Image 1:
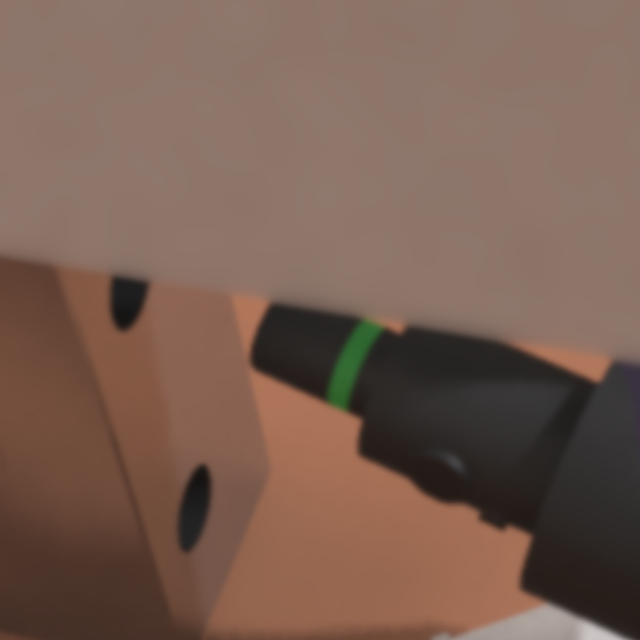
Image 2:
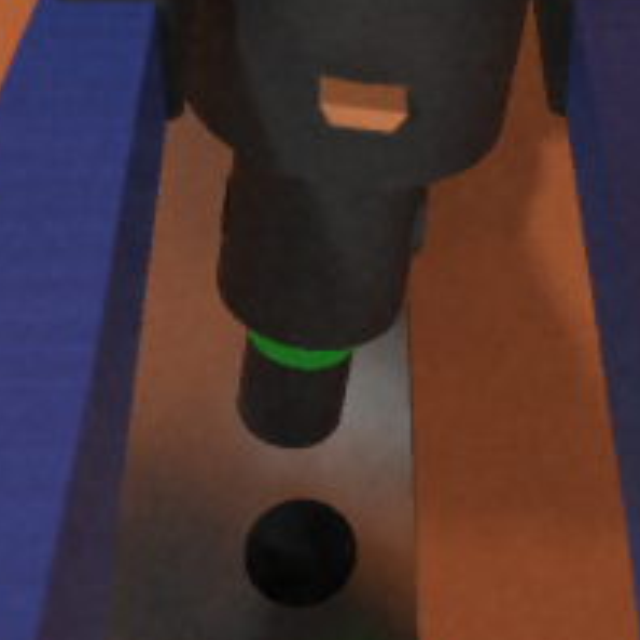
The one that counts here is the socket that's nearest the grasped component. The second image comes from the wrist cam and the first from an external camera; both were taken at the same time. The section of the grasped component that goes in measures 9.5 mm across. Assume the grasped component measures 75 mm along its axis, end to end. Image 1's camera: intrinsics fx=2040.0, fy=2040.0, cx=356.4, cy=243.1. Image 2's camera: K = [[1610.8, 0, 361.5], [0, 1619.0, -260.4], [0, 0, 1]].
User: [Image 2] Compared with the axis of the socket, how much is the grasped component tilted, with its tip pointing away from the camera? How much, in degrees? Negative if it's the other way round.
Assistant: -9.9
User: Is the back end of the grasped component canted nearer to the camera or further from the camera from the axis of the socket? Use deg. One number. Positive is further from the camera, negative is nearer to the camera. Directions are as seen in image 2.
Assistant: 9.9
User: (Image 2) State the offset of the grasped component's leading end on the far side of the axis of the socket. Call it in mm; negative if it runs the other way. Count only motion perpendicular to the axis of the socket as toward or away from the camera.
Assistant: 4.5
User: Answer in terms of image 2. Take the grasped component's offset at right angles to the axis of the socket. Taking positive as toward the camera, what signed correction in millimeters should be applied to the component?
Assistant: +4.5 mm
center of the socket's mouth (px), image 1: (131, 281)
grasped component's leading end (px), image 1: (270, 326)
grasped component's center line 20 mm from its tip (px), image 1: (449, 406)
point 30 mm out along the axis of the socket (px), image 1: (415, 329)
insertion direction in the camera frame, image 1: [-0.95, -0.15, 0.28]
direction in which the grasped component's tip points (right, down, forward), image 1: [-0.89, -0.39, 0.24]
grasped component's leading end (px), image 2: (288, 410)
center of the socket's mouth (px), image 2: (300, 551)
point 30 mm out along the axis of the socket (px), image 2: (289, 332)
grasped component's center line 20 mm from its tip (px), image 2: (320, 225)
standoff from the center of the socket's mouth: 14.1 mm
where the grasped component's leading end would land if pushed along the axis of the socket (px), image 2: (293, 506)
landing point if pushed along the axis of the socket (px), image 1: (141, 304)
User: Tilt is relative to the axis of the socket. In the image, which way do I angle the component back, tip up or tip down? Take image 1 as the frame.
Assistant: Tip down
